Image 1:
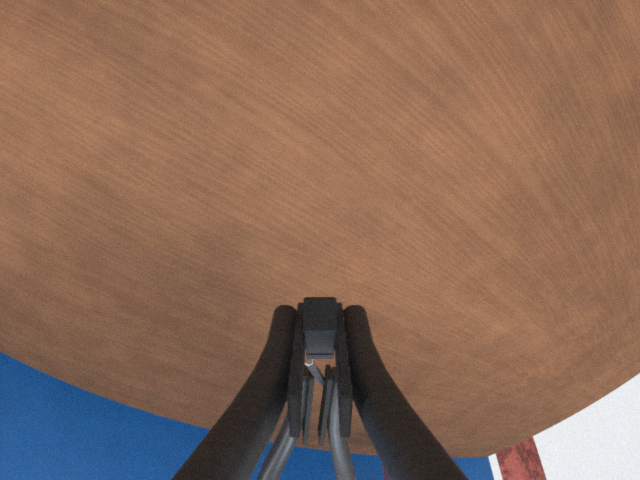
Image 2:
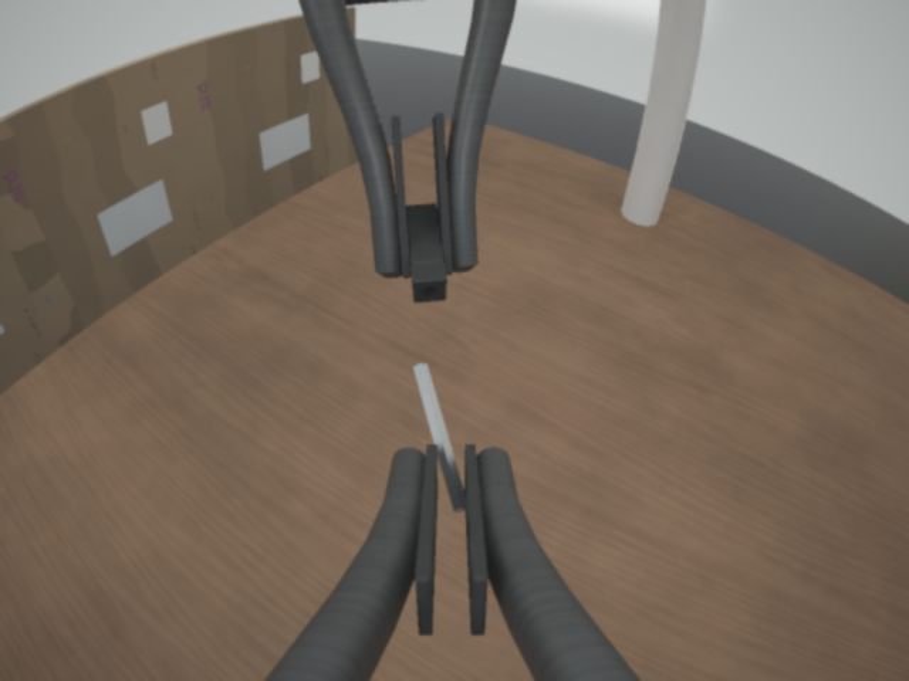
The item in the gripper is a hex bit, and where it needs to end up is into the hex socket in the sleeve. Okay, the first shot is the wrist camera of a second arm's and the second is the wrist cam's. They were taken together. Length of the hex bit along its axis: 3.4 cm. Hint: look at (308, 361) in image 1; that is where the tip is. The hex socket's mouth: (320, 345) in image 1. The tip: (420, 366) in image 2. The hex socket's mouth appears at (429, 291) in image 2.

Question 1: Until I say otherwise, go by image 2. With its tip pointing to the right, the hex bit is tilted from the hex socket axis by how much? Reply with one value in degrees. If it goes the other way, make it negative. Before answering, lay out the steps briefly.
Tip at (420, 366)
30 mm back along its center line: (456, 493)
If it were straight, that would be at (433, 498)
The difference has a component of 23.4 px to the right
At about 5.08 px/mm, that's 23.4 / 5.08 = 4.6 mm
Its rear end leans asin(4.6 / 30) = 9° that way, so its tip points to the left
So: -9
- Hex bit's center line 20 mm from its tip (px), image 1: (317, 374)
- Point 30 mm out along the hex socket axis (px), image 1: (320, 369)
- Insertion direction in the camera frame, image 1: [0.00, -0.57, -0.82]
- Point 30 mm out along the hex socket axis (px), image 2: (442, 404)
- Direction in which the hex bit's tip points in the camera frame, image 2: [-0.27, -0.81, 0.52]
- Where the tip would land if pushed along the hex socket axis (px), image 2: (413, 294)
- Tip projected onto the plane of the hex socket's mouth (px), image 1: (307, 344)
